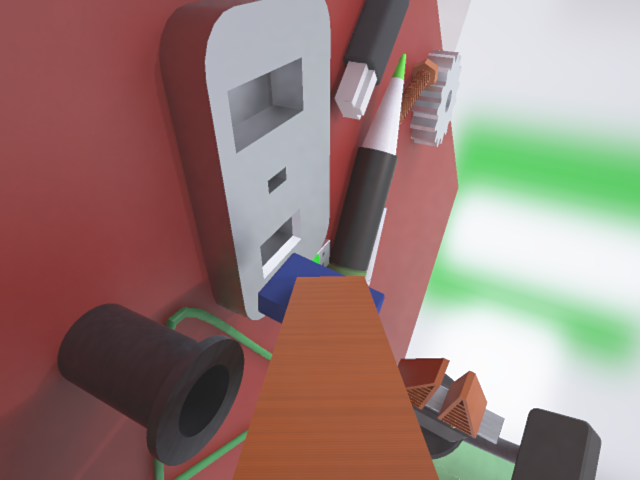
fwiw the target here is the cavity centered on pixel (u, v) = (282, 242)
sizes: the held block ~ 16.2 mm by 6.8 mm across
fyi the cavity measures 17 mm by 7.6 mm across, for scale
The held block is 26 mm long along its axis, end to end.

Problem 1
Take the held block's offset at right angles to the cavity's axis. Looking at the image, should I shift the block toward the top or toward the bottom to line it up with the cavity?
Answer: Shift it toward the top of the image.
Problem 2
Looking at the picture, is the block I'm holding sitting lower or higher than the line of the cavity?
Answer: lower
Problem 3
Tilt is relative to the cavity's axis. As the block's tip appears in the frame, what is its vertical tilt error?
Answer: Tip tilted up
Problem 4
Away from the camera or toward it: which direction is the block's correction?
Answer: Away from the camera.
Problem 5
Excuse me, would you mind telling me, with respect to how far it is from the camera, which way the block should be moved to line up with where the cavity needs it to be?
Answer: Farther from the camera
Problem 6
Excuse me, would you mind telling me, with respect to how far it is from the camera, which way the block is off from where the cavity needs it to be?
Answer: Too near the camera
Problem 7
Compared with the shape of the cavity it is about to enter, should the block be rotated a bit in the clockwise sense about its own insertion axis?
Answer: Yes
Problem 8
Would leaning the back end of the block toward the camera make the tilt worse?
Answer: No
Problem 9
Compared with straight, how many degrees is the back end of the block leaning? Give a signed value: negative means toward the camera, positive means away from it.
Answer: +6°
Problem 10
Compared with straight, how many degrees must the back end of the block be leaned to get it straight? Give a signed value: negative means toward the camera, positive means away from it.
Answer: -6°
